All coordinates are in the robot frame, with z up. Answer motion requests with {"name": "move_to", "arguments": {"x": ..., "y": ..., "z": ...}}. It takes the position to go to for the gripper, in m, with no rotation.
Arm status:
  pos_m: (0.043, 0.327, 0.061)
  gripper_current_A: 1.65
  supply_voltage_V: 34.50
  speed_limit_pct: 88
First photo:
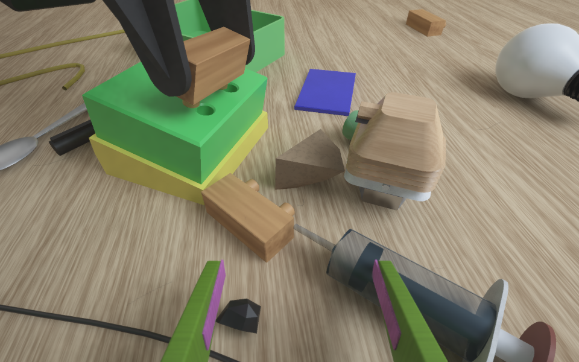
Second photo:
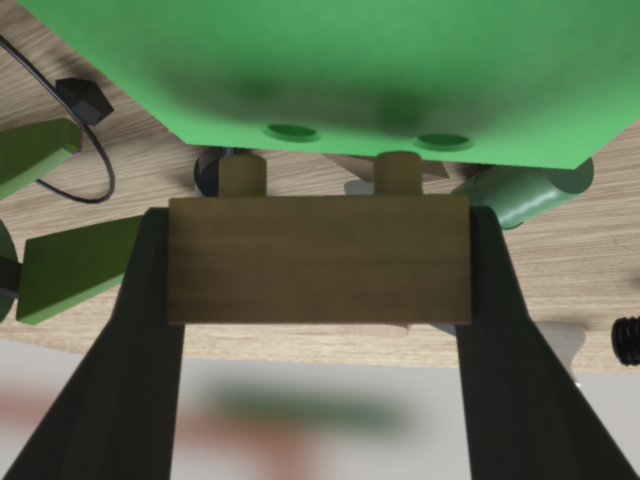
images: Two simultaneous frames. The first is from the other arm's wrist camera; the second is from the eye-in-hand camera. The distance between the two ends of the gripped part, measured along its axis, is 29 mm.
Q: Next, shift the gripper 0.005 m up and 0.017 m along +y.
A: {"name": "move_to", "arguments": {"x": 0.043, "y": 0.344, "z": 0.066}}
